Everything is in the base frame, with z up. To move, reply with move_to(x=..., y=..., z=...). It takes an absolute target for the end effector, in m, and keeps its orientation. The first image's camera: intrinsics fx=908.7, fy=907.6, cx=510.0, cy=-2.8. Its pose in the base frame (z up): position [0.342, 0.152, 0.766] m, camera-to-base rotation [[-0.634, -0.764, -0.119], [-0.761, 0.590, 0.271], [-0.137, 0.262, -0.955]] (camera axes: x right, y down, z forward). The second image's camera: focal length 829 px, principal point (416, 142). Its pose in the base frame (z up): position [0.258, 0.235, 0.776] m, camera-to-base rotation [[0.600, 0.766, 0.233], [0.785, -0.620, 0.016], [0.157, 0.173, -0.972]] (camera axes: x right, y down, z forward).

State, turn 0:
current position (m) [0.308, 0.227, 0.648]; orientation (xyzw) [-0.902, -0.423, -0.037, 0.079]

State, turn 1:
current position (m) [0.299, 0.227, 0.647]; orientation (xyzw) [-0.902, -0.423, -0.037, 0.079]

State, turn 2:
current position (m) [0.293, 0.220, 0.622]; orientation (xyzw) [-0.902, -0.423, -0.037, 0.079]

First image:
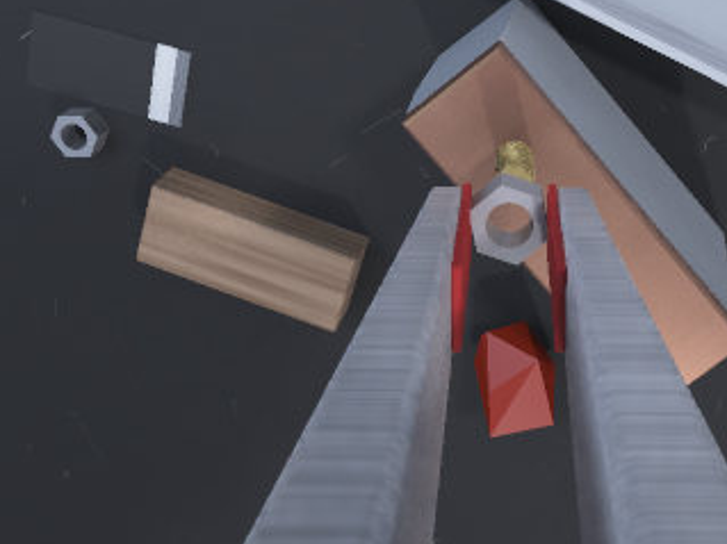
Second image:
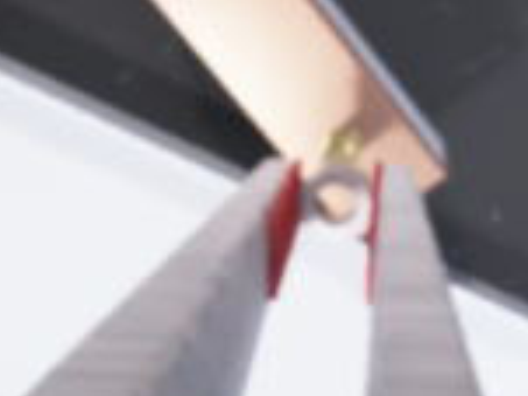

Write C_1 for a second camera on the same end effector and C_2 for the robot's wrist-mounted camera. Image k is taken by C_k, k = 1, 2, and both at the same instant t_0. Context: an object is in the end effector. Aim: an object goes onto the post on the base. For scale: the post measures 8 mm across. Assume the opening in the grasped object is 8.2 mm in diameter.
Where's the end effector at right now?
[0.293, 0.220, 0.622]
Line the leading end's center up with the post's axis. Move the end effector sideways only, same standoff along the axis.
move_to(x=0.292, y=0.220, z=0.622)
